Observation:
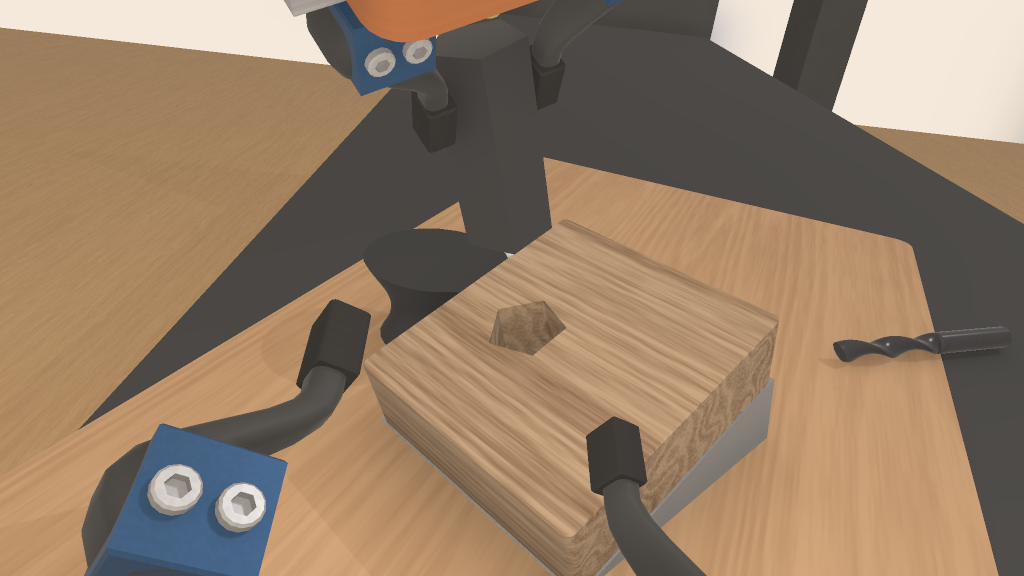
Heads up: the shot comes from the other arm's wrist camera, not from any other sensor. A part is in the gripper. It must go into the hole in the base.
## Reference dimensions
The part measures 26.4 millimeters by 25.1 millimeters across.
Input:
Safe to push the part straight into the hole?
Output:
Yes. It's lined up and straight, so guide it straight in.
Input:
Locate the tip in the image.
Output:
[508, 228]
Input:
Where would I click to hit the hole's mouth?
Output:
[525, 326]
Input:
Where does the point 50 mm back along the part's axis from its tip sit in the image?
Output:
[481, 77]
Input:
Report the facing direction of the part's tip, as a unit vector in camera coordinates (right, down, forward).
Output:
[0.14, 0.75, 0.65]
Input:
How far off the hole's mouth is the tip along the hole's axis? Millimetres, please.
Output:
43 mm
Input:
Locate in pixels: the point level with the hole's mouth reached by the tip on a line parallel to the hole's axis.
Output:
[525, 326]
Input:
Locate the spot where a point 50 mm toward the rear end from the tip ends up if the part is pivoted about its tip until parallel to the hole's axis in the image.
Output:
[482, 77]
